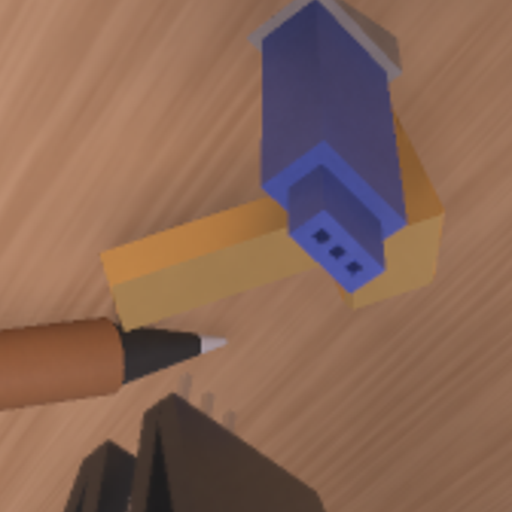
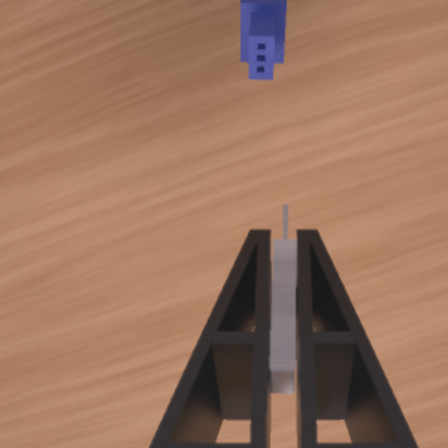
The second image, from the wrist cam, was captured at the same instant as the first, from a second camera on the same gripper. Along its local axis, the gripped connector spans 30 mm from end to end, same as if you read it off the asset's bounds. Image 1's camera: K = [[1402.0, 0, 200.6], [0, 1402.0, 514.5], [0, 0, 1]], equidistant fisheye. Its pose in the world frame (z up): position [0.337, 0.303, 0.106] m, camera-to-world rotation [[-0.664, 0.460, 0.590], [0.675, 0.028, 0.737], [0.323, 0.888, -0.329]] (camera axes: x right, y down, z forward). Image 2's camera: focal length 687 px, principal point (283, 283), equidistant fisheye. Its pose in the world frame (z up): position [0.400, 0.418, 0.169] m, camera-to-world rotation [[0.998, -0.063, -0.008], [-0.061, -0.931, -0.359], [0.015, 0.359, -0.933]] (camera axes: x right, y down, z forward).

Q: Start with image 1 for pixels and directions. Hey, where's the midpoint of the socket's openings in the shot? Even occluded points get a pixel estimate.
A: (337, 252)
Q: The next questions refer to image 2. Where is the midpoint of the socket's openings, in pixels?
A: (261, 58)
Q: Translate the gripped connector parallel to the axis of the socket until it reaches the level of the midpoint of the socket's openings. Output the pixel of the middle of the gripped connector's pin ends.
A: (286, 109)
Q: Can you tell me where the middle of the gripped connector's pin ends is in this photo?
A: (285, 215)
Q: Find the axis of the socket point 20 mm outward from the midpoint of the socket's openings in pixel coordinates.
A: (257, 126)
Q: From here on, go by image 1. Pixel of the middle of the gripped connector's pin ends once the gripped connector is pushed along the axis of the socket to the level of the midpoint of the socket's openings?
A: (219, 206)
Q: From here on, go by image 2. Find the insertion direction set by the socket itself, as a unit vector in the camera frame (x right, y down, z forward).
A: [0.01, -0.79, 0.61]
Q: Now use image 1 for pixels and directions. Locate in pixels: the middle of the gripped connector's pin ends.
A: (208, 395)
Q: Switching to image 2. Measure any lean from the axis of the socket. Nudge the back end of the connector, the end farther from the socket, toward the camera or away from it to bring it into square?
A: Toward the camera
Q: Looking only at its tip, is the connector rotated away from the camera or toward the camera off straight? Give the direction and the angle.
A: Toward the camera, 5°
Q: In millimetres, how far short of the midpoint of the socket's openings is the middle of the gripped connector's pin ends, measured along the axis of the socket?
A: 28.4 mm
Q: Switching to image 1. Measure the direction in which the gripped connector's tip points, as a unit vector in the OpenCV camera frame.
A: [0.10, -0.67, 0.74]
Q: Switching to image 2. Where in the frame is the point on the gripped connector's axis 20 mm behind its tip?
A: (283, 321)
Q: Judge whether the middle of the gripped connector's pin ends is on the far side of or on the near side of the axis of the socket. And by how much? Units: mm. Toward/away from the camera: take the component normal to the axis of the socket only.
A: 12.0 mm to the far side
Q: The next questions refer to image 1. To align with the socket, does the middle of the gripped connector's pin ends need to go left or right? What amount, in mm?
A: 11.7 mm right
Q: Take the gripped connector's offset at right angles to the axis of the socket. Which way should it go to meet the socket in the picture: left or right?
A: Right
